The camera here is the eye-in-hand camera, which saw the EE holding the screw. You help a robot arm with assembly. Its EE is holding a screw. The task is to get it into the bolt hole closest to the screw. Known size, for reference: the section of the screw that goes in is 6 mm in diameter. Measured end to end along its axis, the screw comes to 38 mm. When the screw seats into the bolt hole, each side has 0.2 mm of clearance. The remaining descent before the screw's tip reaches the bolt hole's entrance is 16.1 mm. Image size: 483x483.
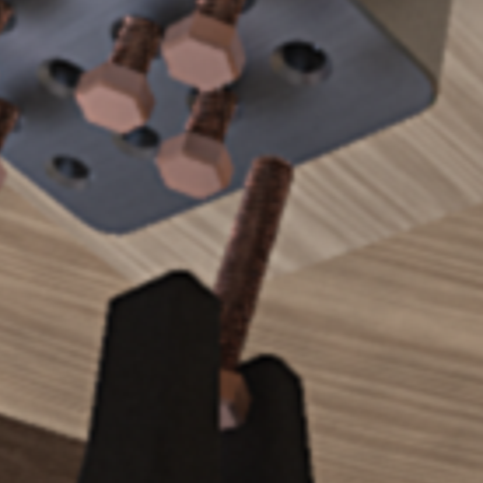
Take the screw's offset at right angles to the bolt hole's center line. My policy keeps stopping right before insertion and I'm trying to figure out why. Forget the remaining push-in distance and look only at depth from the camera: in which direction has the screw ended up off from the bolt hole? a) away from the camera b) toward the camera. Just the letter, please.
a

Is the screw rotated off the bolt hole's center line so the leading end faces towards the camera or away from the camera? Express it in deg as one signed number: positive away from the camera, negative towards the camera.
-1.9

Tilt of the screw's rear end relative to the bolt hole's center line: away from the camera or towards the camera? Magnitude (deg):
Away, 1.9°

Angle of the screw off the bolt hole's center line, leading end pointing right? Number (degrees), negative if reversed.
0.7
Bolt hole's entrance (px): (301, 63)
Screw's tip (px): (273, 167)
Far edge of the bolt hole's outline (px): (297, 78)
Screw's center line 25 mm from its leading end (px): (226, 324)
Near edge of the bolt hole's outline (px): (305, 48)
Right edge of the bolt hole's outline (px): (323, 69)
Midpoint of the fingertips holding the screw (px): (208, 346)
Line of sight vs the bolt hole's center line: 47.0°
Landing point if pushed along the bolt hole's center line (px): (297, 82)
